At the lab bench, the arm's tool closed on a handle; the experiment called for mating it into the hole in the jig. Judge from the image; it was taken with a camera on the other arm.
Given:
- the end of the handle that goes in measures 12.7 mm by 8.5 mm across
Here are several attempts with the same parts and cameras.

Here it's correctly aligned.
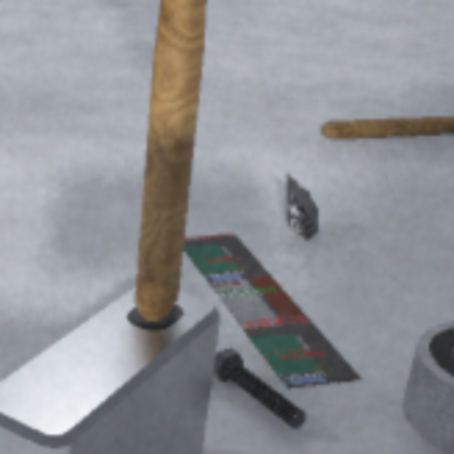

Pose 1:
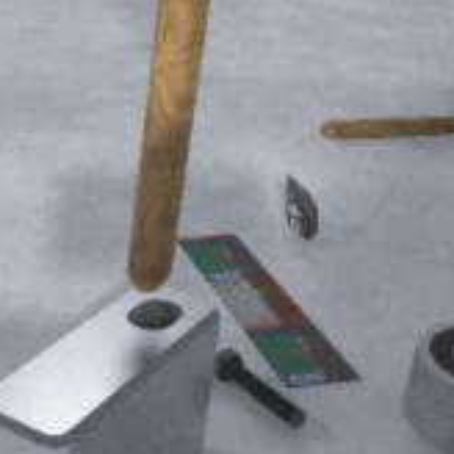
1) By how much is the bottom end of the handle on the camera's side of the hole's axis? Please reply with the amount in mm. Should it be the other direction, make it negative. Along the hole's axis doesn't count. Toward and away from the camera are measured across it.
5
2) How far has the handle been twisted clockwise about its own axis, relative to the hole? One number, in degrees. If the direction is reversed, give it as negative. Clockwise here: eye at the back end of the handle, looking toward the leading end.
0.1
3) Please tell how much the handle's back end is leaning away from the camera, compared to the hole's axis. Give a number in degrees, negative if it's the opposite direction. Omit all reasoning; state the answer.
4.4
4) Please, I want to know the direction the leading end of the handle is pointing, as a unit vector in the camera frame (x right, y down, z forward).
[-0.08, 0.90, 0.43]

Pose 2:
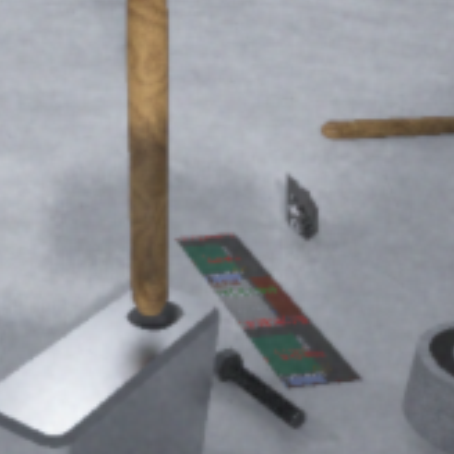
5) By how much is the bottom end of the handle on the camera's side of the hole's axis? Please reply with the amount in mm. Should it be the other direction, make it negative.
8
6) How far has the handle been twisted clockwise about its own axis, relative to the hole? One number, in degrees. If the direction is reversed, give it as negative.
-30.8
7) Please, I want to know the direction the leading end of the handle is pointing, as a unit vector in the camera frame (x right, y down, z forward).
[0.06, 0.87, 0.49]

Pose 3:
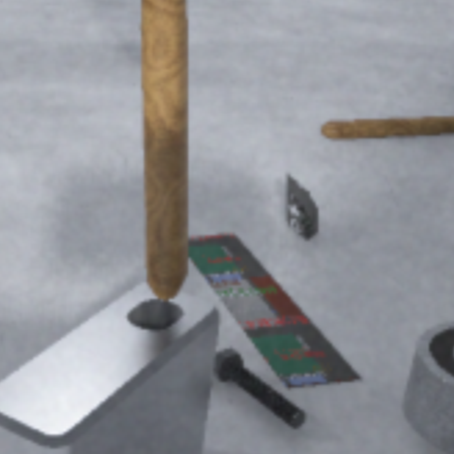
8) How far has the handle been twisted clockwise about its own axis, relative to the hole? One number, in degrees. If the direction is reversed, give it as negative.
-12.5
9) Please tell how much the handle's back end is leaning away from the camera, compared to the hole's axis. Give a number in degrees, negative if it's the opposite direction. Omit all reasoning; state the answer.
3.0
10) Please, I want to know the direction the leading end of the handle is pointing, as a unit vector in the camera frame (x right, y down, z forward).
[0.06, 0.90, 0.44]
